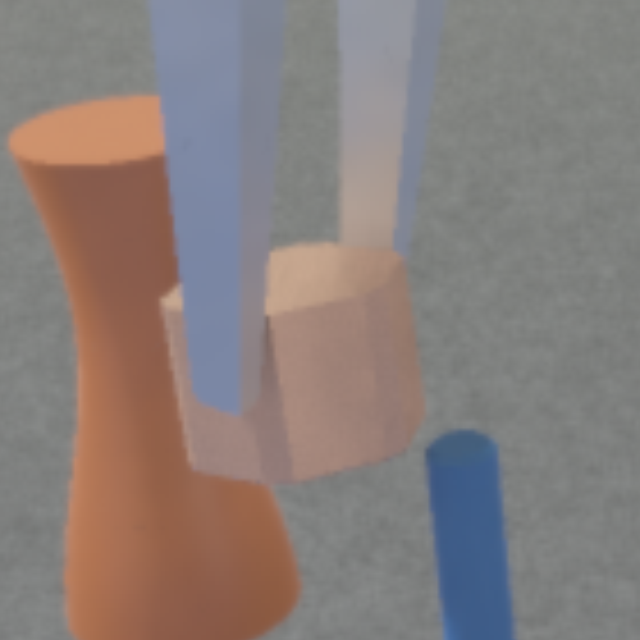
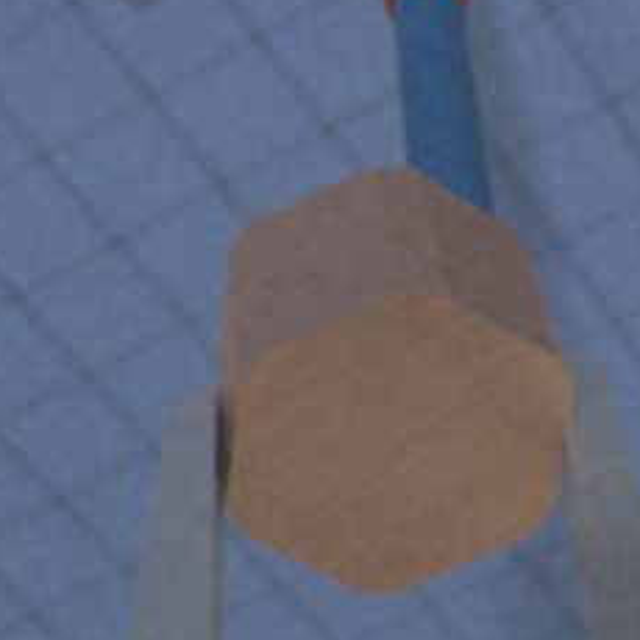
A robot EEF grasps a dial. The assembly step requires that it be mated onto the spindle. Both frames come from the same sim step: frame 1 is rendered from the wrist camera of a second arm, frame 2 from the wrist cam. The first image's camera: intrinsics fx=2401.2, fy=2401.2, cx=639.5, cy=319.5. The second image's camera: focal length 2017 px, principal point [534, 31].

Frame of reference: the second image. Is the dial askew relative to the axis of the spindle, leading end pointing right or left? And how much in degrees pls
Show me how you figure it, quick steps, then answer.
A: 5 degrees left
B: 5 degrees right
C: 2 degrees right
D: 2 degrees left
Leading end at [373, 308]
10 mm back along its center line: [387, 383]
If it were straight, that would be at [378, 394]
The difference has a component of 10.6 px right
At about 13.83 px/mm, that's 10.6 / 13.83 = 0.8 mm
Its rear end leans asin(0.8 / 10) = 5° that way, so its leading end points left
=> A
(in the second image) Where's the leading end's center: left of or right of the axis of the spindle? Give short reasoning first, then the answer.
Leading end at [373, 308], spindle at [478, 419]
Gap along the axis ≈ 1.8 mm
Pushed straight on, it lands at [372, 294]
Its miss has a component of 93.8 px left
Scale that way ≈ 12.6 px/mm
Offset = 93.8 / 12.6 = 7.4 mm
=> Left
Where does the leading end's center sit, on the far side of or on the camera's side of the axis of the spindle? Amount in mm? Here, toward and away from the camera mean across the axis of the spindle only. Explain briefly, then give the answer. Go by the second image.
The second image: leading end at [373, 308], spindle at [478, 419]
The first image: leading end at [309, 440], spindle at [460, 442]
Let g be the gap along the axis, d the offset away from the second image's camera, and s the offset to the right in the second image
s ≈ -7.4 mm
In the second image it looks -9.4 mm out along the axis: 0.66 g + 0.75 d + 0.03 s = -9.4
In the first image it looks 1.8 mm out along the axis: 0.9 g - 0.22 d + 0.38 s = 1.8
Solving: g = 1.8 mm, d = -13.8 mm
=> 13.8 mm to the camera's side
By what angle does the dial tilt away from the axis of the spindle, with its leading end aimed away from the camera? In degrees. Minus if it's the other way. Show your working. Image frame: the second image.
If it were straight, the dial would be seen about 38° from end-on
It's seen about 33° from end-on
Its rear end leans 38 - 33 = 5° towards the camera, so its leading end points away from the camera
=> 5
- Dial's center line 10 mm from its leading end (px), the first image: [295, 350]
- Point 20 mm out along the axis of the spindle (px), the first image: [443, 267]
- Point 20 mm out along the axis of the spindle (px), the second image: [500, 603]
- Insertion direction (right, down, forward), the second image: [-0.11, -0.51, 0.86]
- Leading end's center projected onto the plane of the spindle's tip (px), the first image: [311, 455]
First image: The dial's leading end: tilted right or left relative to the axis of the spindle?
Right
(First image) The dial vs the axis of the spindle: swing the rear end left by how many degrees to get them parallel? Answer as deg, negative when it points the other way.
-2
